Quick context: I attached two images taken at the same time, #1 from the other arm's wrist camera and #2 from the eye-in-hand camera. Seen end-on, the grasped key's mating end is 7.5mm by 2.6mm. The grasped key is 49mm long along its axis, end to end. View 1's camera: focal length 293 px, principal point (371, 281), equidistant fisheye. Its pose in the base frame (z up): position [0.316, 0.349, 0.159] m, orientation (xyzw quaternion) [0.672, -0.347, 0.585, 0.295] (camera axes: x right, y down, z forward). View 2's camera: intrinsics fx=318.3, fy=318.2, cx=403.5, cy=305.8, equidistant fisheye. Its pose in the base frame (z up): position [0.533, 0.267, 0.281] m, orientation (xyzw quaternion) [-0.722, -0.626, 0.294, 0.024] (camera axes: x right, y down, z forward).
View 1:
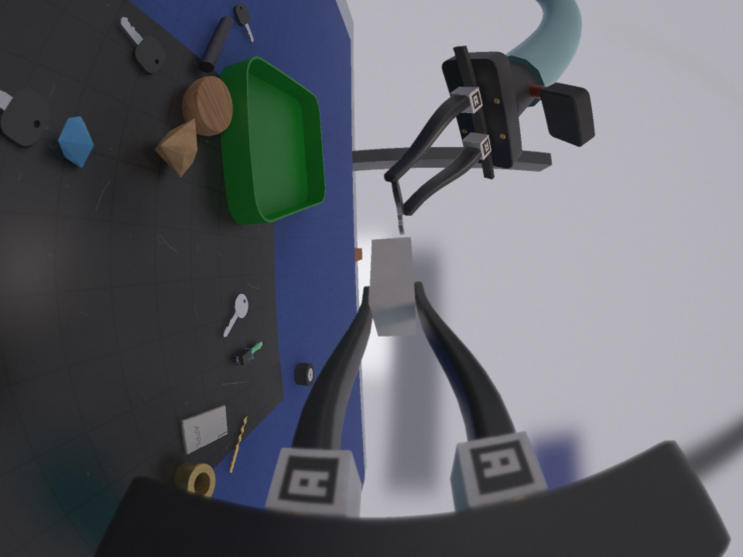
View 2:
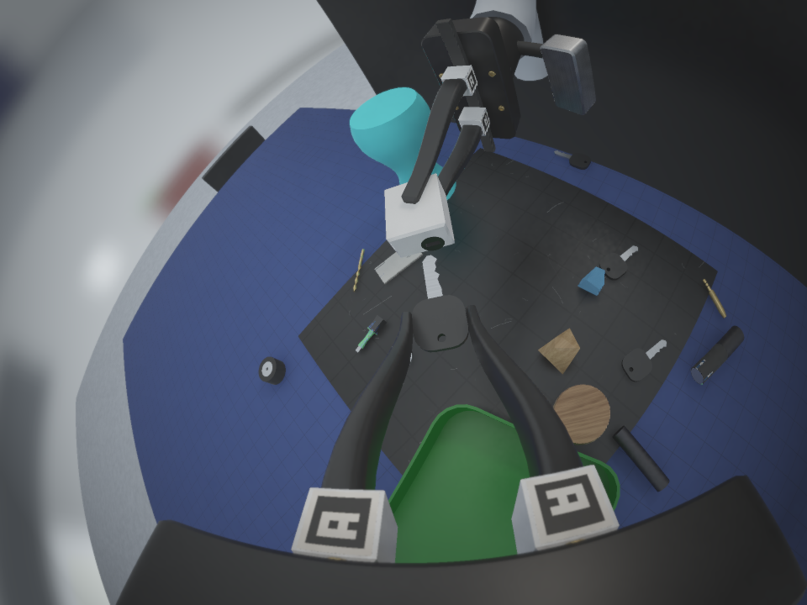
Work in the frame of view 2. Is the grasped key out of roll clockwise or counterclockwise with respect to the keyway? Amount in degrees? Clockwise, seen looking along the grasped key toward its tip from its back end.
7° clockwise
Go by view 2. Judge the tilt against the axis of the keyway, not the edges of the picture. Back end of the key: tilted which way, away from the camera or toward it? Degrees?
Away from the camera, 2°
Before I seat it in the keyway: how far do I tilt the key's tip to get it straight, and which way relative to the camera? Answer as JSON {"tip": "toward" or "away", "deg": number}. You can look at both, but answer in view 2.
{"tip": "away", "deg": 2}
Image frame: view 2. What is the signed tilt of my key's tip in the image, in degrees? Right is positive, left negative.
-2°
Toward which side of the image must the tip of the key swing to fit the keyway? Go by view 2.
Right
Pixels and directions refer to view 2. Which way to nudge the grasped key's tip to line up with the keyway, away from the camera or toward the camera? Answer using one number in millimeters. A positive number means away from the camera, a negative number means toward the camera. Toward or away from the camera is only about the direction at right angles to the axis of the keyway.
9
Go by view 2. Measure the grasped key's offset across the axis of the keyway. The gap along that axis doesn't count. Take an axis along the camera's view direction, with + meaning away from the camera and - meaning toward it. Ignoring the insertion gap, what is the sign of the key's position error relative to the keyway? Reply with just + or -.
-
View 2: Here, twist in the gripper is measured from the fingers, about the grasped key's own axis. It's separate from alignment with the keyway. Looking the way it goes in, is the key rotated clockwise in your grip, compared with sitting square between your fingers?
No
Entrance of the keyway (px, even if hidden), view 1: (386, 251)
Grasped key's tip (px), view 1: (402, 233)
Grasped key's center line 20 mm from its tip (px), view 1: (399, 210)
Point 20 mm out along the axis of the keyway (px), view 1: (386, 226)
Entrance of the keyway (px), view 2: (432, 243)
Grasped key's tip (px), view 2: (429, 256)
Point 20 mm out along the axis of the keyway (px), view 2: (436, 274)
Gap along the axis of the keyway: 14 mm
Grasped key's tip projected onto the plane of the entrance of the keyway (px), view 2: (426, 235)
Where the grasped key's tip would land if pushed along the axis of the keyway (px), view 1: (402, 251)
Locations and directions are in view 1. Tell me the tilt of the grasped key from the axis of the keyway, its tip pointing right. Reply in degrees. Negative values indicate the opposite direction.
2
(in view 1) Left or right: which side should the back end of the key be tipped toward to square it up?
Right
